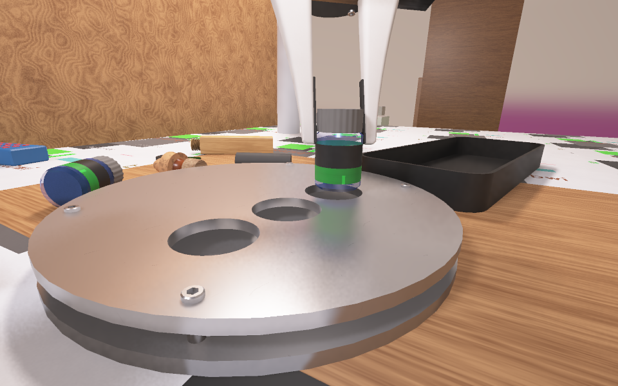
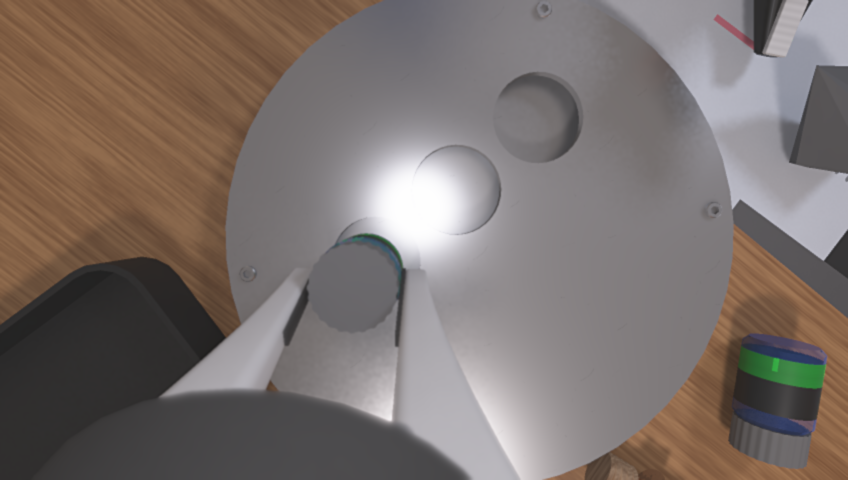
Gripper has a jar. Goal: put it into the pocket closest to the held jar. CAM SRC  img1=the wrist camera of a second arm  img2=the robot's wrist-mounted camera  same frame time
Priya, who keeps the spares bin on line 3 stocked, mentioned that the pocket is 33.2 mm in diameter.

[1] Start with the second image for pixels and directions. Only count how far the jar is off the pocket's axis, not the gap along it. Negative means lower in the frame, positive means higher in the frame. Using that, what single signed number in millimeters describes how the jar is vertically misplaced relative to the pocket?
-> -2.7 mm
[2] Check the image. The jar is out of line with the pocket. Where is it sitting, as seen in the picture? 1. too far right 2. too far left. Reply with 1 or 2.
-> 2
